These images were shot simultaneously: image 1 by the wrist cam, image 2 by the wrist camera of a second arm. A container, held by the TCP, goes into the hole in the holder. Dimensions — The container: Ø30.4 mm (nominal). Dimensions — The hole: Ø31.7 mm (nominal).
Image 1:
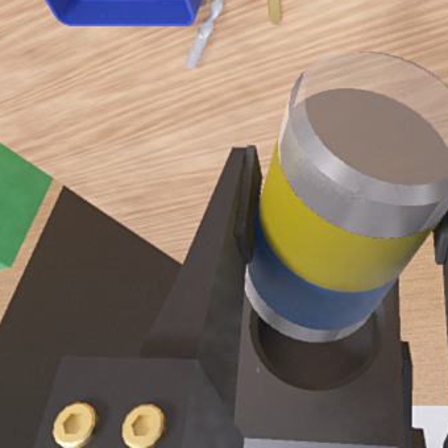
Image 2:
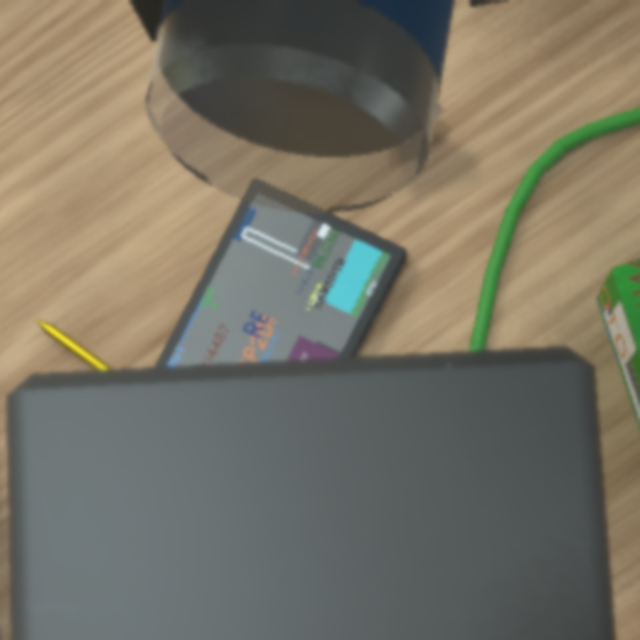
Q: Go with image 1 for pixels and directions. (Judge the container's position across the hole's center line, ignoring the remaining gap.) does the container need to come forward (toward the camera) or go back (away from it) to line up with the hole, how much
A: back, 2.8 mm

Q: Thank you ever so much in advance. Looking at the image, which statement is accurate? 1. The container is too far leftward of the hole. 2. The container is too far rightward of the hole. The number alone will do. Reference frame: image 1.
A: 1

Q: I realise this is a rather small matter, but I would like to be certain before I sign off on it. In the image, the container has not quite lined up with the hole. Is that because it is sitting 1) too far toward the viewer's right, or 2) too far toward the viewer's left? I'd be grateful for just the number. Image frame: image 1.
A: 2

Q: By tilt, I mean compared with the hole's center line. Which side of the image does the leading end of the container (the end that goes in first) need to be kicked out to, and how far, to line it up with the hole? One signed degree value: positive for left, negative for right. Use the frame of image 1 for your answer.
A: -12°
